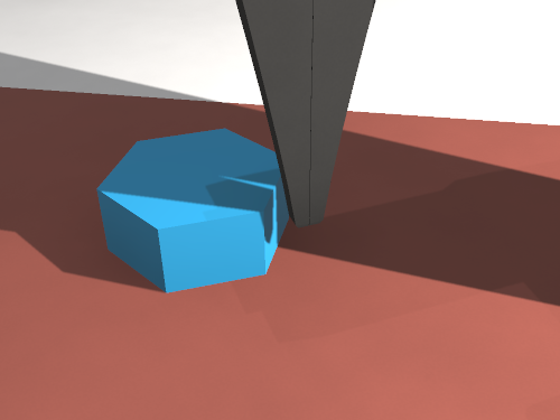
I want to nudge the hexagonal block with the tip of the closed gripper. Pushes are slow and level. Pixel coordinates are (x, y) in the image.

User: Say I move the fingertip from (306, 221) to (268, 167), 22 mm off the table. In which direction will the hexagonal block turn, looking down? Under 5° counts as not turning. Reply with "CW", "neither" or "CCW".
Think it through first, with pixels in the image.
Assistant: In the image, it goes mostly up.
The center of mass is at (197, 204). Projected to the push's height, it's at (196, 185).
The push's line passes right of the center of mass.
Pushing up, right of the center of mass, turns it counterclockwise.
Answer: CCW
